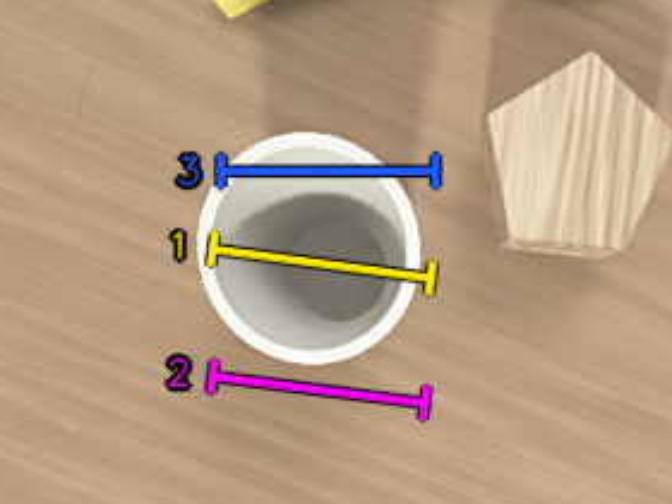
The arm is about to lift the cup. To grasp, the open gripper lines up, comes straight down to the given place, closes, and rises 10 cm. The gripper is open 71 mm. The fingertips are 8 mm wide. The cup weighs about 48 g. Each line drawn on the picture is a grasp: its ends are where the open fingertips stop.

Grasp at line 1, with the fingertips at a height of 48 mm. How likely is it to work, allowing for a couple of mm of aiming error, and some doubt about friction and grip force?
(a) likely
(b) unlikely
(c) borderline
a
